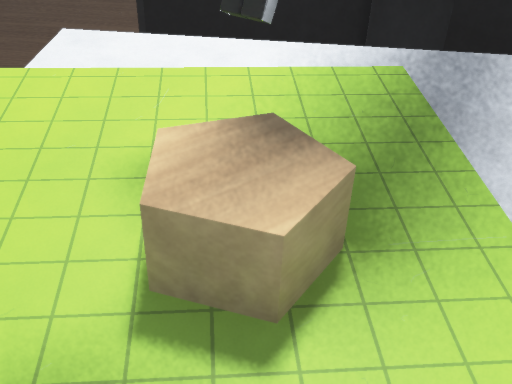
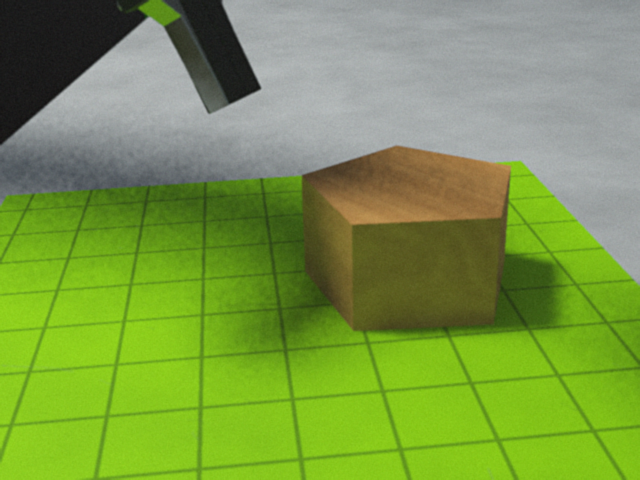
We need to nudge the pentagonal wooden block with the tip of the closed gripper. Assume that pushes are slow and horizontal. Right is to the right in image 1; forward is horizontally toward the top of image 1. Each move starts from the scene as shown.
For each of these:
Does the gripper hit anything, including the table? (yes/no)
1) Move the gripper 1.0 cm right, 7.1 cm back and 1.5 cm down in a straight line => no
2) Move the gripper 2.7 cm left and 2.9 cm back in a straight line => no
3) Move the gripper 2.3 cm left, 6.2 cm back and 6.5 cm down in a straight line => yes
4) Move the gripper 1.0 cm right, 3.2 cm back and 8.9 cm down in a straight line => yes
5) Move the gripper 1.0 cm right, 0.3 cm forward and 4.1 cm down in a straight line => no
